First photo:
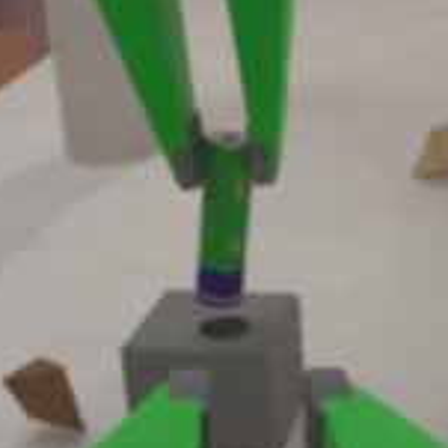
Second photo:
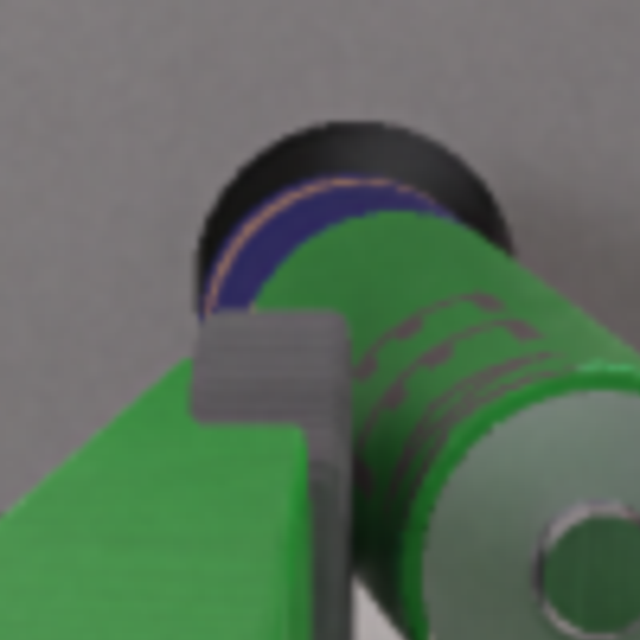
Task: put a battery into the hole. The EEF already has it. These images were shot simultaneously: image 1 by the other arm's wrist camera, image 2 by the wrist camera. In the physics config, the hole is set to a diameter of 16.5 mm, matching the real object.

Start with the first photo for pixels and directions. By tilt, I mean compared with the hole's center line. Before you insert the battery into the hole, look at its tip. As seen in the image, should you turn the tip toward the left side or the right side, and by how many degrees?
The right side, 9 degrees

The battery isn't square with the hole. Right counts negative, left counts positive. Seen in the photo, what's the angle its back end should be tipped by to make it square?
9°
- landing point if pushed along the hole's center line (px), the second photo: (339, 287)

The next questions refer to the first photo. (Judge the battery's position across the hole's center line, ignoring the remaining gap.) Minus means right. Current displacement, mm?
1 mm

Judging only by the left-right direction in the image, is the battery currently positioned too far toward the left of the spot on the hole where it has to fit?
Yes
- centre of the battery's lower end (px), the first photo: (218, 298)

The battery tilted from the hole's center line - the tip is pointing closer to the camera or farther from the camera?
farther

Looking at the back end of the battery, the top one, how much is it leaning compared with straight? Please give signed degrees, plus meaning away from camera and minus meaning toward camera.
-3°
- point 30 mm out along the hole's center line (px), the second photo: (375, 390)
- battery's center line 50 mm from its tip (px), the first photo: (231, 137)
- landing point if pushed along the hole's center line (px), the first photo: (221, 327)
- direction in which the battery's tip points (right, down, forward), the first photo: [-0.07, 0.92, 0.38]
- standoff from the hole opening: 10 mm
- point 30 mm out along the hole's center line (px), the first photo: (216, 233)
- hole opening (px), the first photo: (224, 327)
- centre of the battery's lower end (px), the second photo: (344, 319)
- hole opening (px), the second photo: (355, 281)
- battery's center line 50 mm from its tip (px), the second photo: (594, 566)
